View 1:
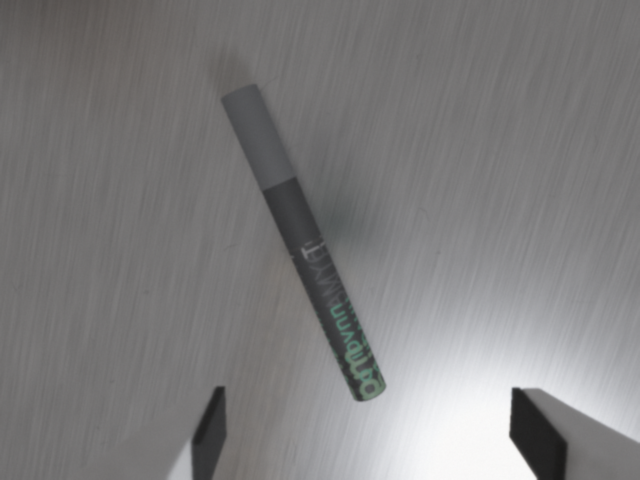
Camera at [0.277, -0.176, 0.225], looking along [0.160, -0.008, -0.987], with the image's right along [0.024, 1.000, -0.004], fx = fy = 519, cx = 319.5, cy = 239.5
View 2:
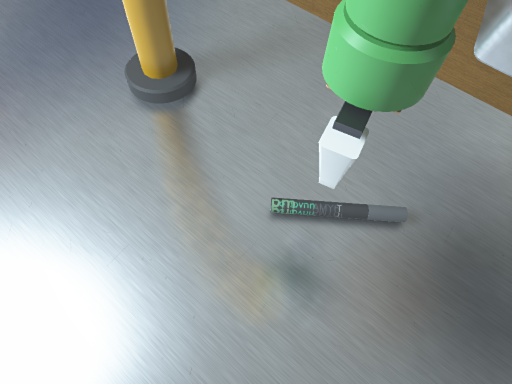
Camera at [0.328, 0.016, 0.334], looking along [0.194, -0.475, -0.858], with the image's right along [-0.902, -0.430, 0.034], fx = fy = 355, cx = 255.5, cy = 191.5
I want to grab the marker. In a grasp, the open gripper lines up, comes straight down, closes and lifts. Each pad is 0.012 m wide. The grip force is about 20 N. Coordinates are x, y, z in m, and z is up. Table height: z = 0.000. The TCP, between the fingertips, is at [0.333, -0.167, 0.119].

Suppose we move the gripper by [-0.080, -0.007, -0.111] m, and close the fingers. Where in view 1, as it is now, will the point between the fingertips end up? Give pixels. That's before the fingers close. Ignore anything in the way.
[325, 96]

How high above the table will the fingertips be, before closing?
0.007 m

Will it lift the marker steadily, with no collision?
No

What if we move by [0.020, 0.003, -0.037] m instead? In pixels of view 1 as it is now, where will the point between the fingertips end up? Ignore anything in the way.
[366, 414]

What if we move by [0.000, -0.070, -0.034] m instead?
[113, 357]

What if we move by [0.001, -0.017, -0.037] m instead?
[299, 355]

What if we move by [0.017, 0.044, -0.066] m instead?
[476, 362]
